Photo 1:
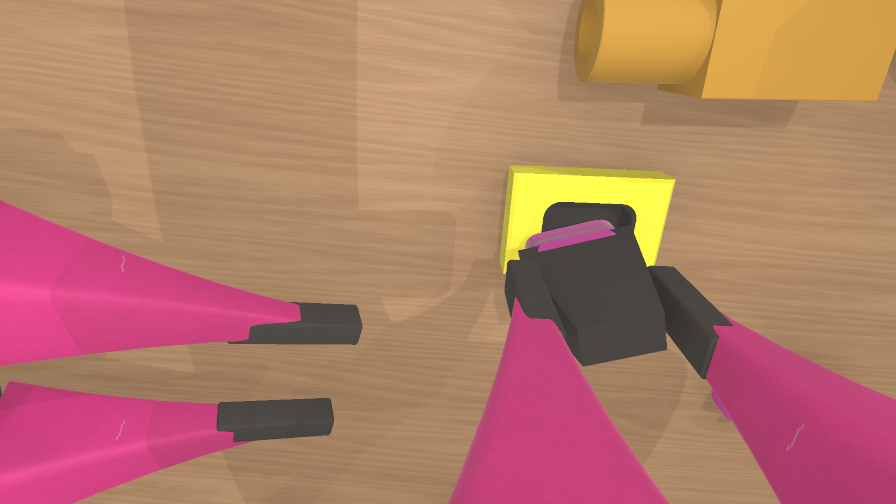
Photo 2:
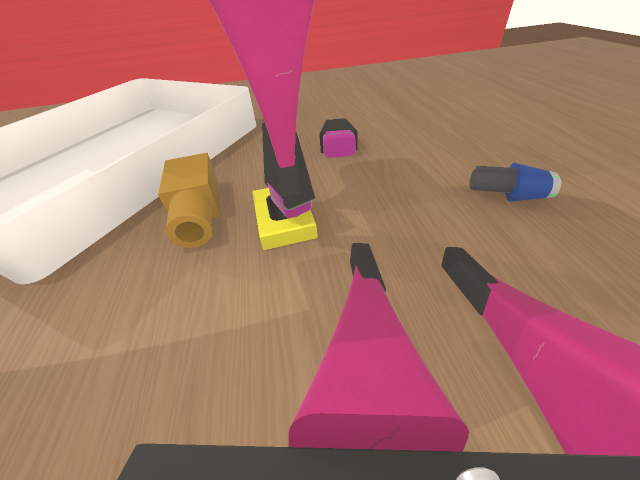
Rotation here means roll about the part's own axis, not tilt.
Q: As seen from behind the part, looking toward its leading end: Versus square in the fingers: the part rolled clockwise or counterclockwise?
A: counterclockwise
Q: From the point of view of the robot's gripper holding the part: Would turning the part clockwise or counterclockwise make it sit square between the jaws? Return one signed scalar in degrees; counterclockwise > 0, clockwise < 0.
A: -17
